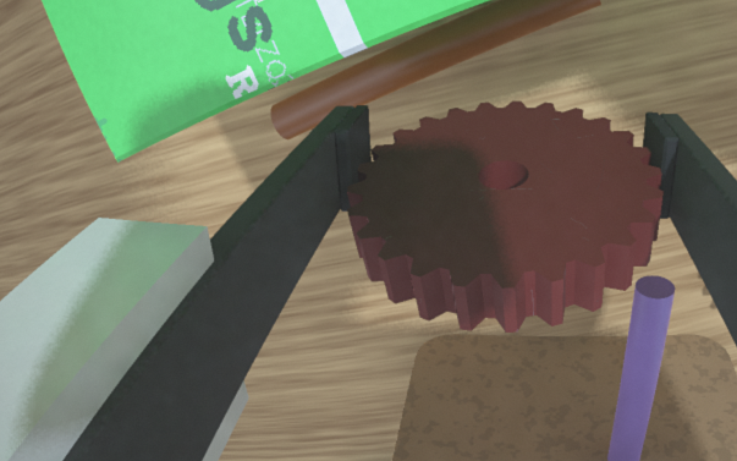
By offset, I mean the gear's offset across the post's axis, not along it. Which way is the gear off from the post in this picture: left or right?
left
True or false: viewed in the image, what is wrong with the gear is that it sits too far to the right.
False
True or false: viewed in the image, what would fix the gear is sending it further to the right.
True
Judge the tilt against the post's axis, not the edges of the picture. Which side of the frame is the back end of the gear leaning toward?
Left
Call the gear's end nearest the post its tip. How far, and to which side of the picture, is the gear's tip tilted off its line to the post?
2° to the right
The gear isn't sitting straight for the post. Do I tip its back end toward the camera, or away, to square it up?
Away
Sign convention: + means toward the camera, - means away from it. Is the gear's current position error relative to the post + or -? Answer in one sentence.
The error is +.
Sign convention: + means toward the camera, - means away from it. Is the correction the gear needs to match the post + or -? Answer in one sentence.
The correction is -.
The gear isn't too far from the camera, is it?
No, it isn't.
